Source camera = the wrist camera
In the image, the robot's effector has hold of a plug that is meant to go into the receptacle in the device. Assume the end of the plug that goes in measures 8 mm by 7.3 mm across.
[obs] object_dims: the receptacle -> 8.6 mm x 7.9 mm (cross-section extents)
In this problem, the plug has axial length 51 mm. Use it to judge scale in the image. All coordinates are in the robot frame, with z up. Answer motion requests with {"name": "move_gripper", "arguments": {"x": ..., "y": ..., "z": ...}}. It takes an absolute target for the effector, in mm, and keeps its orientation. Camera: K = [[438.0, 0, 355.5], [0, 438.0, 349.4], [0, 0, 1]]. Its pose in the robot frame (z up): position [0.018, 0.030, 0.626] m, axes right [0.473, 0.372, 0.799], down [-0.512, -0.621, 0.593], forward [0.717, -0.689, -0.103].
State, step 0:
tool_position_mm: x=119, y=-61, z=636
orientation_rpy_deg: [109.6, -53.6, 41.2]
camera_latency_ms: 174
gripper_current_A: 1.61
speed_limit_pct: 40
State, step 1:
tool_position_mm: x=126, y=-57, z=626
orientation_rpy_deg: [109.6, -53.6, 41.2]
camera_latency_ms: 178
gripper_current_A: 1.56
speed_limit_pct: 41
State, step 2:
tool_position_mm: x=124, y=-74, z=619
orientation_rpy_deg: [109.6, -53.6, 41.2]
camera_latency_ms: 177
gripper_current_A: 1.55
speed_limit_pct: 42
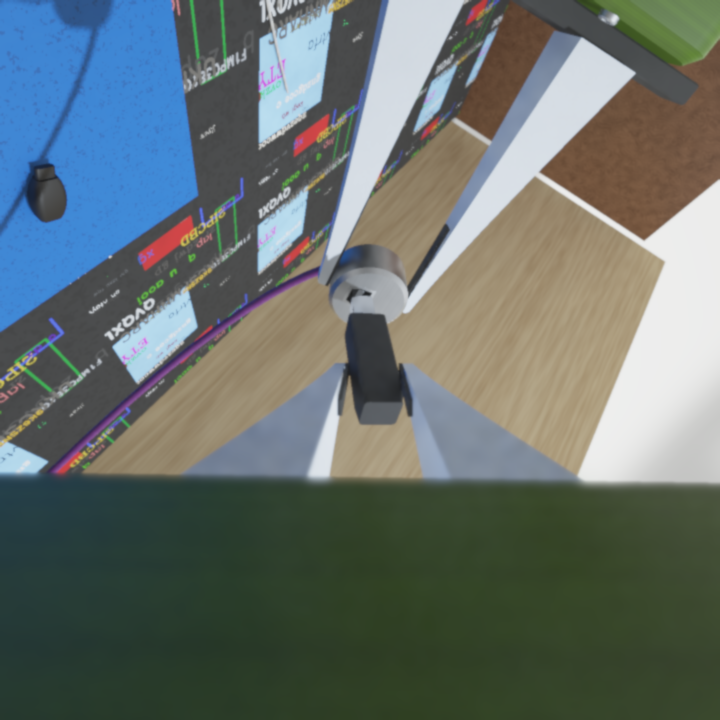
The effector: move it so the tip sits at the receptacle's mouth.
{"name": "move_gripper", "arguments": {"x": 125, "y": -73, "z": 617}}
